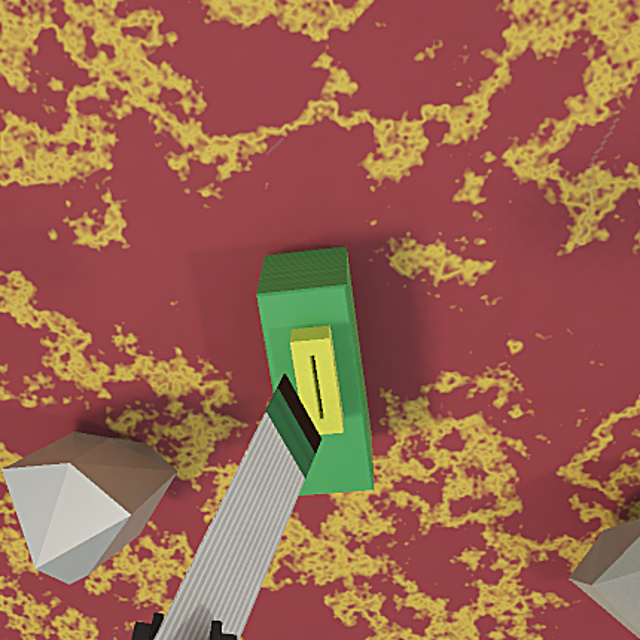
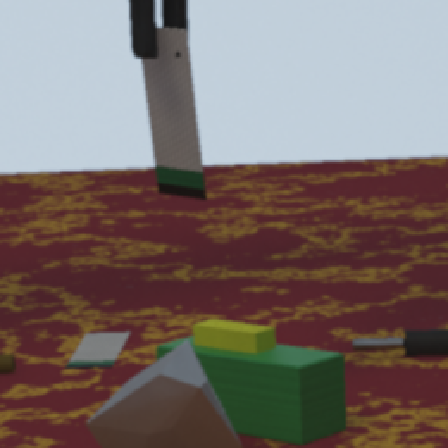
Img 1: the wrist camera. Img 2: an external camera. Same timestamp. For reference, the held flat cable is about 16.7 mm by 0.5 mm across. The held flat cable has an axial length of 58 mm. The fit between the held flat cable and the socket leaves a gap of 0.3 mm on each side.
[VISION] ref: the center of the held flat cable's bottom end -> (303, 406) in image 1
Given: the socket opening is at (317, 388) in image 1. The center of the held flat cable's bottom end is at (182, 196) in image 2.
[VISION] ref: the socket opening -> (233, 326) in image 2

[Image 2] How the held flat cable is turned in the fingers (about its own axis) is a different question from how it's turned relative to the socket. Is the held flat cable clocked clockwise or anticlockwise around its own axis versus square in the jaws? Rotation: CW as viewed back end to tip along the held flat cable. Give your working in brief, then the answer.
Across its tip, its midline runs from (159, 192) to (205, 199)
Square in the fingers, that would run from (169, 186) to (195, 206)
So it's rolled about 34° anticlockwise
Answer: Anticlockwise
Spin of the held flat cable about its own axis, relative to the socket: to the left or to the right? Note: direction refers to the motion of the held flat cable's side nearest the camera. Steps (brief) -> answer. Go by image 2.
Across its tip, its midline runs from (159, 192) to (205, 199)
Matched to the socket, that would run from (162, 189) to (202, 202)
So it's rolled about 15° to the right
Answer: Right
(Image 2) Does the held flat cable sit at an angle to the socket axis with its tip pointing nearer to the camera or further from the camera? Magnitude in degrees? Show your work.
If it were straight, the held flat cable would be seen about 82° from end-on
It's seen about 60° from end-on
Its back end leans 82 - 60 = 22° nearer to the camera, so its tip points further from the camera
Answer: 22 degrees further
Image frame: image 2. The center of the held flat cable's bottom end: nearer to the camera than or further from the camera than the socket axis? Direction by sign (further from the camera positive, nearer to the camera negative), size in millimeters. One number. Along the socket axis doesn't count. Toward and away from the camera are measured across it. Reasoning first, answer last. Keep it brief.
Image 2: tip at (182, 196), socket at (233, 326)
Image 1: tip at (303, 406), socket at (317, 388)
Let g be the gap along the axis, d the offset away from image 2's camera, and s the offset to the right in image 2
s ≈ -14.0 mm
In image 2 it looks 41.4 mm out along the axis: 0.98 g + 0.21 d = 41.4
In image 1 it looks 3.6 mm out along the axis: 0.52 g - 0.68 d + 0.52 s = 3.6
Solving: g = 39.2 mm, d = 14.0 mm
Answer: +14.0
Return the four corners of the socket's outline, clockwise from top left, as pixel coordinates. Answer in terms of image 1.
(310, 356), (314, 355), (324, 419), (319, 419)
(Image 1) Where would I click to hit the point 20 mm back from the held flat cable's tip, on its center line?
(266, 489)
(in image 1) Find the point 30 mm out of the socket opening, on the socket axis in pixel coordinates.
(313, 465)
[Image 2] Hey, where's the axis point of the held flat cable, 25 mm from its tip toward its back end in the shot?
(173, 126)
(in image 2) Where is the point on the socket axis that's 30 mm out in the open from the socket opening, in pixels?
(229, 230)
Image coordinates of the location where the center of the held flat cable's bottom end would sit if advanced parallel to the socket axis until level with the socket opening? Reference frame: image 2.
(188, 319)
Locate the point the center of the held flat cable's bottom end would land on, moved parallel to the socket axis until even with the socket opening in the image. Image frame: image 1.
(310, 312)
